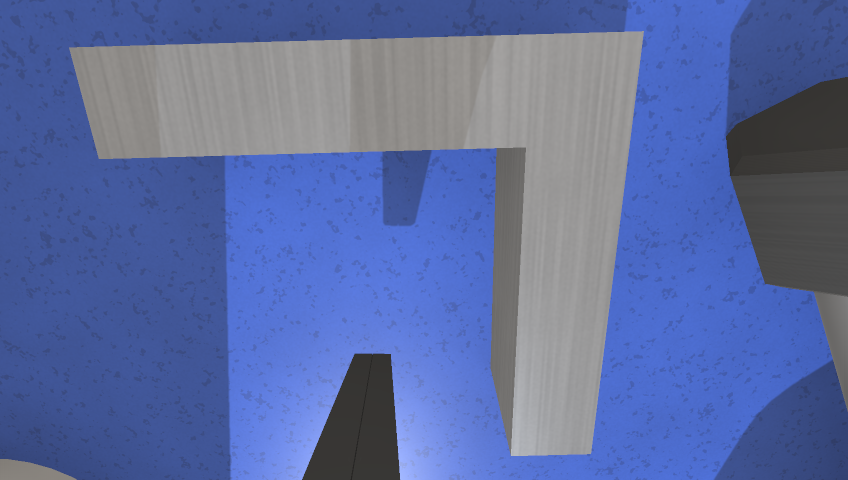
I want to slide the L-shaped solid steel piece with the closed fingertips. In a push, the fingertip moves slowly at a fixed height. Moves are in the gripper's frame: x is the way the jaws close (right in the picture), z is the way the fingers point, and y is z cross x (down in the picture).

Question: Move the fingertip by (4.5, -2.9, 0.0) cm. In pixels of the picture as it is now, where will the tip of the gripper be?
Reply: (581, 267)

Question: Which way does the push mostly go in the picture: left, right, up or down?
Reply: right

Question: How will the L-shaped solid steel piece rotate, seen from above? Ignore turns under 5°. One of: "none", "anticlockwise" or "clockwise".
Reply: anticlockwise
